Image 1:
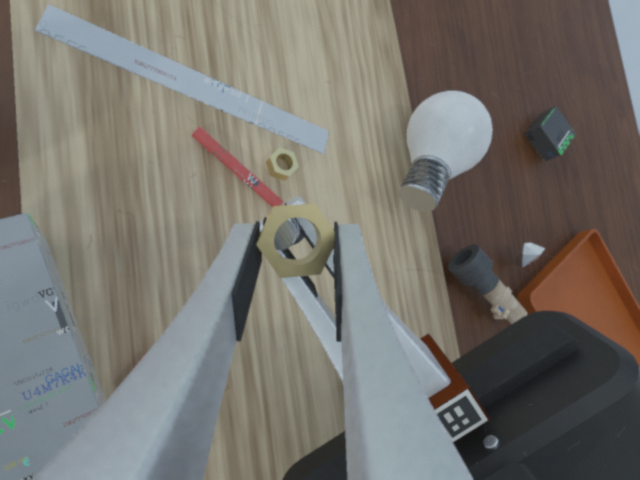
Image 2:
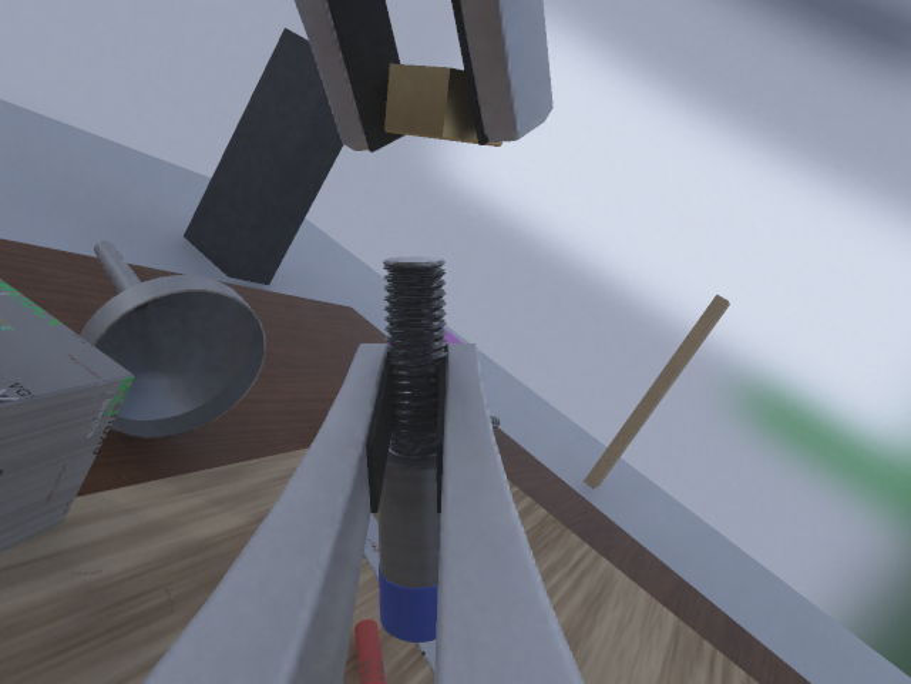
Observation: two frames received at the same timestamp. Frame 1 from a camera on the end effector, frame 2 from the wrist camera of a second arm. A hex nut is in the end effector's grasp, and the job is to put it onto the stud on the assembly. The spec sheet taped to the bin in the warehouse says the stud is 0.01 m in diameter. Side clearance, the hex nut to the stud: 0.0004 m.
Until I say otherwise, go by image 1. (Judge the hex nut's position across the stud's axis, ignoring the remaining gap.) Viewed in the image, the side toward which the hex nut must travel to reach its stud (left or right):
Left
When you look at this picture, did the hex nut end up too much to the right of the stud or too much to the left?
right
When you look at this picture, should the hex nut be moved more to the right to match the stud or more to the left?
left
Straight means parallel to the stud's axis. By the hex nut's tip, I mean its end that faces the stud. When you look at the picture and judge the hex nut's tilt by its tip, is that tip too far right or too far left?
The tip is too far left.
